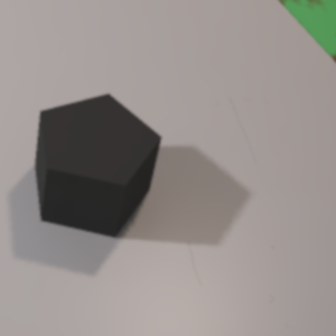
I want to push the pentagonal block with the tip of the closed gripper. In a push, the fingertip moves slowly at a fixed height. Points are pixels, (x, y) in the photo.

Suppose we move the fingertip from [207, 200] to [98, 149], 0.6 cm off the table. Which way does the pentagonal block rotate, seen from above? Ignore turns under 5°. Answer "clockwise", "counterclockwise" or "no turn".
counterclockwise
